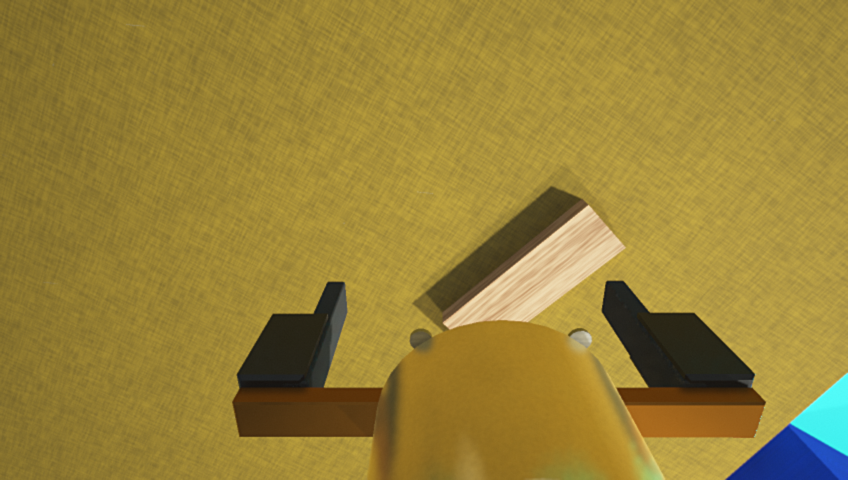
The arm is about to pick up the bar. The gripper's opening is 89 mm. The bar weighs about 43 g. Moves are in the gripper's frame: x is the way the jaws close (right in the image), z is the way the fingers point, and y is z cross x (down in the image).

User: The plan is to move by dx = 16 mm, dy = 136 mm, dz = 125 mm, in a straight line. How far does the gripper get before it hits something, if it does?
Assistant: All the way

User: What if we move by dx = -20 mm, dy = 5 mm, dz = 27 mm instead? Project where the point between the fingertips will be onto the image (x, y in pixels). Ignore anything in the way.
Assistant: (419, 275)

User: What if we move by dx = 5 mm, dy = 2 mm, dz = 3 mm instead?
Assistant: (486, 296)

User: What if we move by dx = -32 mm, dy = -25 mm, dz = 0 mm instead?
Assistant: (379, 229)

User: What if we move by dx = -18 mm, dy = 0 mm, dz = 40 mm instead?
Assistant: (424, 251)
